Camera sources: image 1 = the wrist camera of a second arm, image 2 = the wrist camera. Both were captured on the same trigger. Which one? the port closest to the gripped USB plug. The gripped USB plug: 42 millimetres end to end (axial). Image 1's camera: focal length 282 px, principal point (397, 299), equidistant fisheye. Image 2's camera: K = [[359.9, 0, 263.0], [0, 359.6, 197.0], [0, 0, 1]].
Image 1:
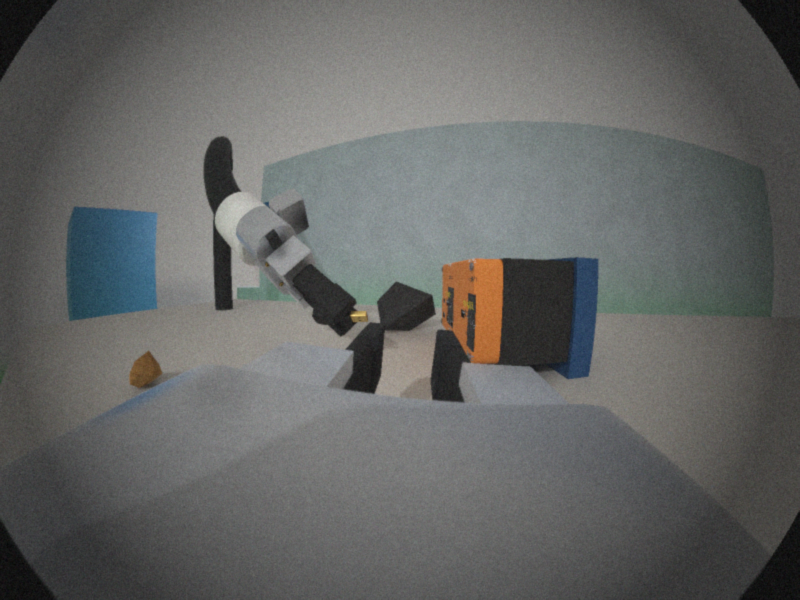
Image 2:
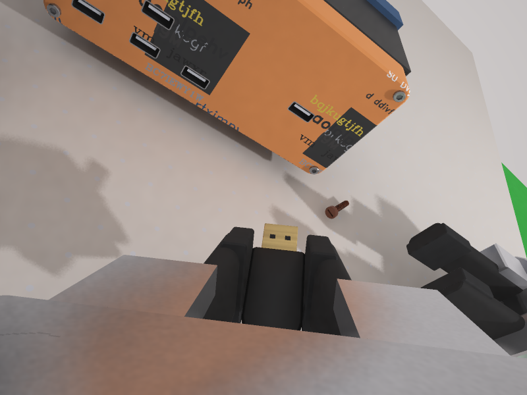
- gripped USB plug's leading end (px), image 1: (367, 316)
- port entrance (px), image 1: (462, 313)
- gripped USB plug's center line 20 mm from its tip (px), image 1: (341, 316)
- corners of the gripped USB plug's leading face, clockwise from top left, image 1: (366, 310), (368, 317), (367, 322), (365, 316)
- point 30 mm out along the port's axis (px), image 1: (423, 313)
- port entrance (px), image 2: (301, 112)
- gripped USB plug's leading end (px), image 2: (281, 228)
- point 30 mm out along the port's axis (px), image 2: (298, 150)
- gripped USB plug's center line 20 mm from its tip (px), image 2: (276, 276)
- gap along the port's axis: 73.6 mm
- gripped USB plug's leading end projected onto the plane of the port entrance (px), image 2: (292, 112)
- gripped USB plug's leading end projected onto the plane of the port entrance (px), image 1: (461, 316)
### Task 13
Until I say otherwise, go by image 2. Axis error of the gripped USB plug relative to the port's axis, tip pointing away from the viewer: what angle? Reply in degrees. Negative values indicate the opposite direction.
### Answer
0
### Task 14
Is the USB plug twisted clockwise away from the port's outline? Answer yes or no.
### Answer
No
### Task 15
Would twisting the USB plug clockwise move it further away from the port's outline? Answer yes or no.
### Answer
No
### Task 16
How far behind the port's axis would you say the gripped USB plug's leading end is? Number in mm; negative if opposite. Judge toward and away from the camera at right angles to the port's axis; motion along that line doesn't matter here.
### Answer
0.5
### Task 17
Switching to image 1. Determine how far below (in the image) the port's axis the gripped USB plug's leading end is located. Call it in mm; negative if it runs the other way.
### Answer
2.2
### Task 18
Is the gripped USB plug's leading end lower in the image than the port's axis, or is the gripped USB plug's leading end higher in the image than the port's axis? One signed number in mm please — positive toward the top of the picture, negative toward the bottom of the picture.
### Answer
-2.2
